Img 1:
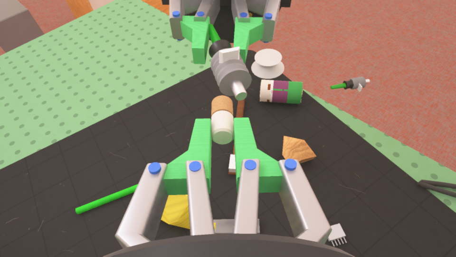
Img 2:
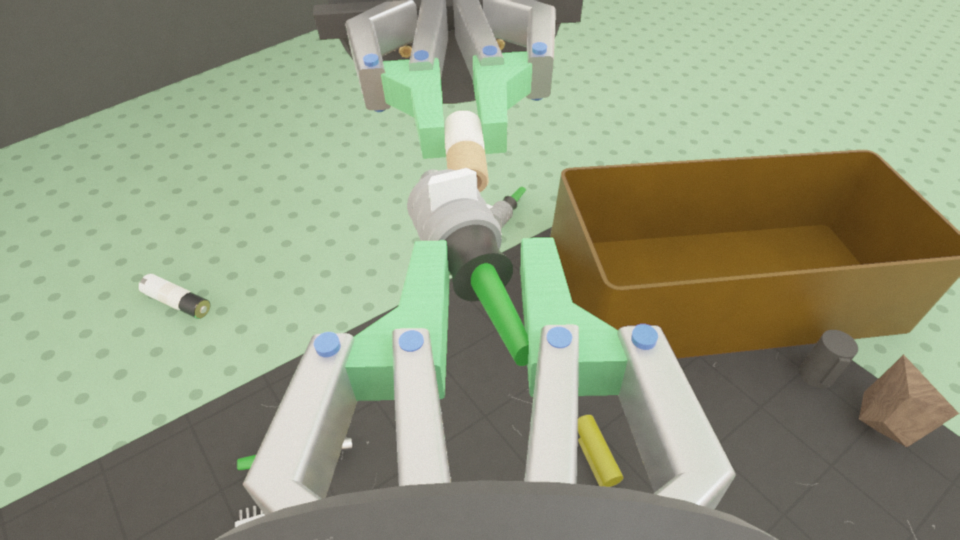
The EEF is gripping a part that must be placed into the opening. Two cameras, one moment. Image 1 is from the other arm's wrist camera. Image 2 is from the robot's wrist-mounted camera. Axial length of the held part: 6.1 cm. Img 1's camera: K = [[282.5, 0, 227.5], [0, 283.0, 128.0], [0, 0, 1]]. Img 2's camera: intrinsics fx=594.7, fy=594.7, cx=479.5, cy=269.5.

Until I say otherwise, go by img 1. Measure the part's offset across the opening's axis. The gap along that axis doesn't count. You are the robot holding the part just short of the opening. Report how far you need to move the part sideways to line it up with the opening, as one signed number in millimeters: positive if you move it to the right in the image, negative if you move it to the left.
-10 mm
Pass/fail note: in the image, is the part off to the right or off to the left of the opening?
Off to the right
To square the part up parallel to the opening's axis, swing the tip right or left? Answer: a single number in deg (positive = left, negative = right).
15
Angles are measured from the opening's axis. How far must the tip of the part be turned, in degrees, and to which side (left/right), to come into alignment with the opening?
15 degrees, left
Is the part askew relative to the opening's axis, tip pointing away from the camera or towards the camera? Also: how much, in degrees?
away, 9°
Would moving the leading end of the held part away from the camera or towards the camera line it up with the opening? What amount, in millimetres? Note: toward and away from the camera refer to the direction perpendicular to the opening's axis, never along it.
away, 3 mm
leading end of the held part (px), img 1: (241, 96)
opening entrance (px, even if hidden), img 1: (222, 103)
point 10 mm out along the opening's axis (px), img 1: (221, 91)
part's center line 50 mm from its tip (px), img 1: (214, 38)
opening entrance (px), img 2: (468, 182)
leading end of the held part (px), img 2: (430, 179)
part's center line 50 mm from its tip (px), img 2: (504, 316)
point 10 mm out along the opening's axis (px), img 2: (471, 210)
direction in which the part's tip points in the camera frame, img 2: [-0.35, -0.65, 0.67]
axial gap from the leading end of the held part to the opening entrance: 1 mm
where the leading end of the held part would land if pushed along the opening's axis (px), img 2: (430, 176)
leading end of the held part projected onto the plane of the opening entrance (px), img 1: (241, 97)
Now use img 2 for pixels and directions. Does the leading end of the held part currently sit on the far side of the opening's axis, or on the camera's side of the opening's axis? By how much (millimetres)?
camera's side, 3 mm
